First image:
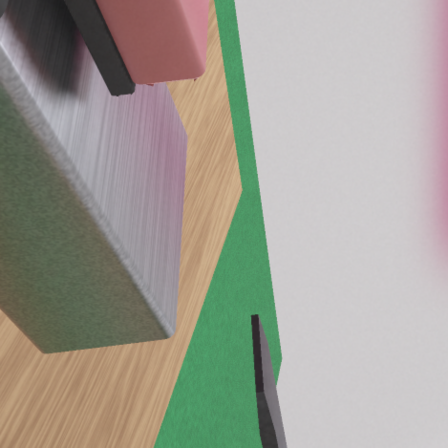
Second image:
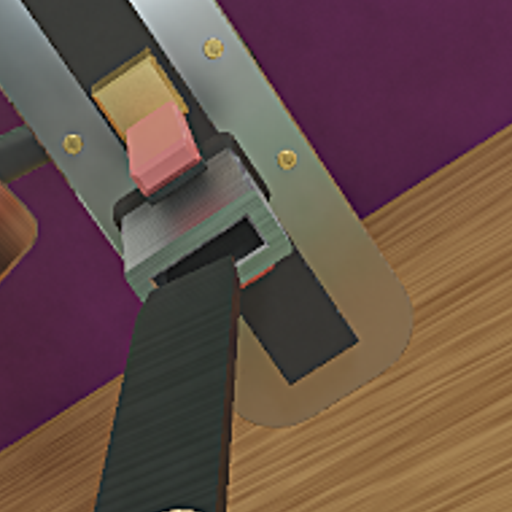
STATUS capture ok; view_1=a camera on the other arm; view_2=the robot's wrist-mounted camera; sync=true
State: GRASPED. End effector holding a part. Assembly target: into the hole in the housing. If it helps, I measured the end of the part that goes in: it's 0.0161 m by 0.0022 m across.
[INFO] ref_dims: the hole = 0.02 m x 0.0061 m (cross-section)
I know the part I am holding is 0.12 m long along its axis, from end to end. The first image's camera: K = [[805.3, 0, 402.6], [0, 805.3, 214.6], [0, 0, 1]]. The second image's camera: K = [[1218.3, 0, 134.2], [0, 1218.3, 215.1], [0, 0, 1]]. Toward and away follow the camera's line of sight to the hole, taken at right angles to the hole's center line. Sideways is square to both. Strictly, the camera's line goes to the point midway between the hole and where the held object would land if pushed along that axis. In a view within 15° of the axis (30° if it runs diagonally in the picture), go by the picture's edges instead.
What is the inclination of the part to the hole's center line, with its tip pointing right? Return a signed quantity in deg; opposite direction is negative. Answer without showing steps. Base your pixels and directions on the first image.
9
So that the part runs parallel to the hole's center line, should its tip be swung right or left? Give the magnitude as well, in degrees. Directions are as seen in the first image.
Left, 9°
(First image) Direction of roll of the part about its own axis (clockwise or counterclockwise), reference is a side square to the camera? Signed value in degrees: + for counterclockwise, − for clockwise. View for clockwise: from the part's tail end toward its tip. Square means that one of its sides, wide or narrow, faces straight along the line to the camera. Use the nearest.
6
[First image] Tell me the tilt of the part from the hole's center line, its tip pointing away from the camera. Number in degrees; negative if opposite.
9
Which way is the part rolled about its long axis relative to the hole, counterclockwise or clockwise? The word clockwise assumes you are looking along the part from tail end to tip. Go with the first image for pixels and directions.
Clockwise
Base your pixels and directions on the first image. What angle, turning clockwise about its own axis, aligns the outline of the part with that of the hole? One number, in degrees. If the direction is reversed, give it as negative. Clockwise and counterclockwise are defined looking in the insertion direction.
-5
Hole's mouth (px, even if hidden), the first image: (119, 232)
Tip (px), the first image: (257, 351)
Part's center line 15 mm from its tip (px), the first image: (269, 413)
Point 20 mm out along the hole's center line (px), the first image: (172, 319)
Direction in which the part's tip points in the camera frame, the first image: [-0.01, -0.75, -0.67]
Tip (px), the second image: (191, 275)
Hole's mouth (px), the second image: (208, 262)
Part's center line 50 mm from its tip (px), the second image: (162, 477)
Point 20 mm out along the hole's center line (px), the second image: (219, 297)
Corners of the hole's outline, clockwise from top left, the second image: (152, 279), (246, 217), (265, 244), (171, 306)
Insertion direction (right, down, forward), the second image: [-0.03, -0.25, 0.97]
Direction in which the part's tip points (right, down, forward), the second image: [0.11, -0.41, 0.90]
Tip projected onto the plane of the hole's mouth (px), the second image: (179, 223)
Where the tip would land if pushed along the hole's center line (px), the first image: (200, 226)
